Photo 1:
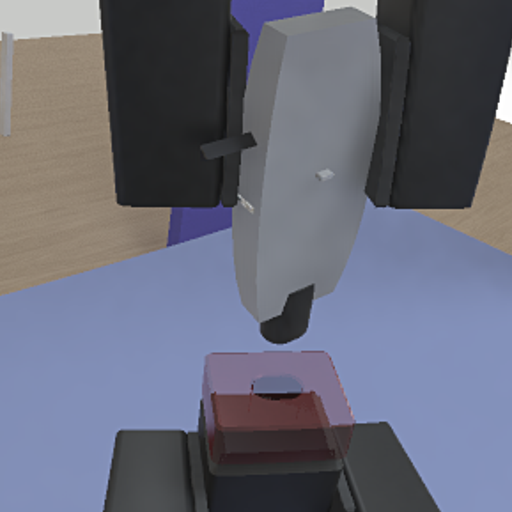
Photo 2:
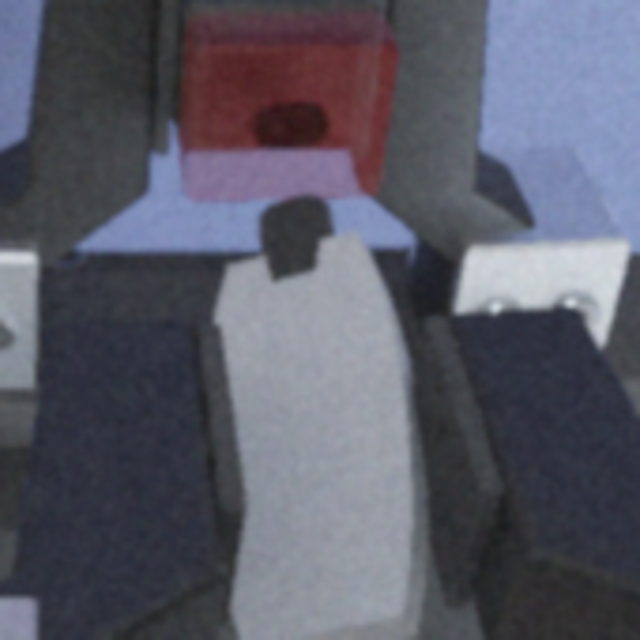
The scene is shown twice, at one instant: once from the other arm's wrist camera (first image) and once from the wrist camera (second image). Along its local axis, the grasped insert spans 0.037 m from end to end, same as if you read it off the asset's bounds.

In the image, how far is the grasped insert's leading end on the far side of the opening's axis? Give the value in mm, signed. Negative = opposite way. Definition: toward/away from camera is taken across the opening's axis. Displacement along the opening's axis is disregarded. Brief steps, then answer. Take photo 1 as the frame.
Photo 1: tip at [283, 329], opening at [277, 386]
Photo 2: tip at [294, 214], opening at [290, 127]
Let g be the gap along the axis, d the offset away from photo 1's camera, and s the offset to the right in photo 1
s ≈ -0.4 mm
In photo 1 it looks 6.6 mm out along the axis: 0.79 g + 0.61 d = 6.6
In photo 2 it looks 6.7 mm out along the axis: 0.57 g - 0.69 d + 0.45 s = 6.7
Solving: g = 9.8 mm, d = -1.9 mm
Answer: -1.9
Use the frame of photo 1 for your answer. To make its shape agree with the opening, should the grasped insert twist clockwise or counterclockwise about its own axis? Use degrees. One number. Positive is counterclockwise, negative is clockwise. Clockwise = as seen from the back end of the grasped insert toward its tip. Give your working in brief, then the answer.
Across its tip, its midline runs from [262, 338] to [303, 320]
Matched to the opening, that would run from [258, 330] to [308, 327]
So it's rolled about 25° counterclockwise
Answer: -25
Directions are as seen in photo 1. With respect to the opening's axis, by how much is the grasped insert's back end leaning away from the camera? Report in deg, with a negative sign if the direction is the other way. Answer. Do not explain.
-11
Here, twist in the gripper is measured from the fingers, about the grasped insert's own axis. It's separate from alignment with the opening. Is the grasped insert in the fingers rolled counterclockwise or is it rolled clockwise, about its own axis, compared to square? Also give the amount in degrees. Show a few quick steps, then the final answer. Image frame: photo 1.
Across its tip, its midline runs from [262, 338] to [303, 320]
Square in the fingers, that would run from [258, 330] to [308, 327]
So it's rolled about 25° counterclockwise
Answer: 25° counterclockwise
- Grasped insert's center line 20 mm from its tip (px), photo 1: [304, 184]
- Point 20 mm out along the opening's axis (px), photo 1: [299, 244]
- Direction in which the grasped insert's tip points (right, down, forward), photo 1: [0.04, 0.85, 0.52]
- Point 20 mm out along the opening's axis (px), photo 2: [329, 278]
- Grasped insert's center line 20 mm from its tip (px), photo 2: [313, 424]
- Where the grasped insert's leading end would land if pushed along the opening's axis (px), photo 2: [278, 144]
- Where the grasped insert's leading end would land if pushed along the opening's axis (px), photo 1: [272, 394]
